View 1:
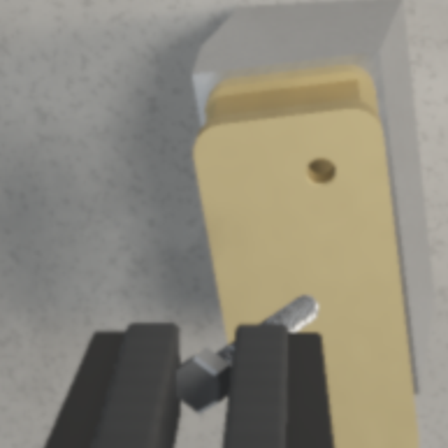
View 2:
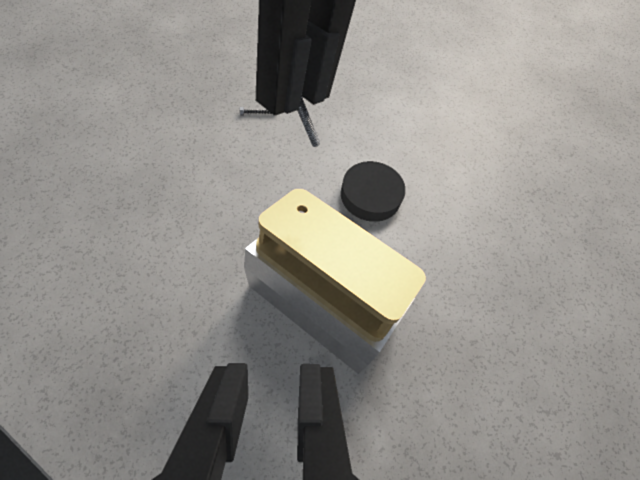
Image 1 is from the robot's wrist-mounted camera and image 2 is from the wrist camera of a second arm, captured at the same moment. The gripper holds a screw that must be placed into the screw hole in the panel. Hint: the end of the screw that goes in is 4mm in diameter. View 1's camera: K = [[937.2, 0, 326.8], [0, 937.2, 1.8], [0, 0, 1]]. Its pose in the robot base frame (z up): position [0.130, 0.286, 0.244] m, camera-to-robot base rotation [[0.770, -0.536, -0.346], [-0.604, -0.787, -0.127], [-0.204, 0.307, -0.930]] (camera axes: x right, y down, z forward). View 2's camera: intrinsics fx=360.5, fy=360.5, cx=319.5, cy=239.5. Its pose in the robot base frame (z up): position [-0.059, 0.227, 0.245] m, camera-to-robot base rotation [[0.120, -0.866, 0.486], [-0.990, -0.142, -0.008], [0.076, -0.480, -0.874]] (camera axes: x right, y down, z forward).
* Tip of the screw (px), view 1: (307, 307)
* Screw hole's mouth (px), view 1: (320, 172)
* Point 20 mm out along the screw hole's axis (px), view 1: (322, 224)
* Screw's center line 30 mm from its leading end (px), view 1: (201, 381)
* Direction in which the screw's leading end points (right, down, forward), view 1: [0.41, -0.01, 0.91]
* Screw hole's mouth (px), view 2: (302, 209)
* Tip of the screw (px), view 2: (316, 144)
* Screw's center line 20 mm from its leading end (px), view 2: (301, 107)
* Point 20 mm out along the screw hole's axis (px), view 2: (309, 181)
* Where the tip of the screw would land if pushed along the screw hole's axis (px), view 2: (299, 211)
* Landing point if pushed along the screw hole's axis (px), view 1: (307, 173)
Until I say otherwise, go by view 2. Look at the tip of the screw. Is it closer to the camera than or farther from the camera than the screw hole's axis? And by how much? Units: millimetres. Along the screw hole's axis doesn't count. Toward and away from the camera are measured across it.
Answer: Closer, 2.3 mm
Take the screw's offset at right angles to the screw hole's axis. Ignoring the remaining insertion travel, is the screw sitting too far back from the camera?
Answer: No.
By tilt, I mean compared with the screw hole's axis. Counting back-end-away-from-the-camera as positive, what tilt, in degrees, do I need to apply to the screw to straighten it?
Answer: 13 degrees
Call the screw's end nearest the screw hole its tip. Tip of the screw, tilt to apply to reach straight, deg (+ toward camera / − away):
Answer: 13°
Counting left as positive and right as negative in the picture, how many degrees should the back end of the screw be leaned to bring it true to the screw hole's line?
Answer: -27°
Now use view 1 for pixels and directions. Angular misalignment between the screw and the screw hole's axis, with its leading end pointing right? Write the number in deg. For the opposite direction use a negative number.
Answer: 25
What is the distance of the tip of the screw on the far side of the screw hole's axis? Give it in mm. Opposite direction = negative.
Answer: 0.3
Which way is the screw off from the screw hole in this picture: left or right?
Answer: left
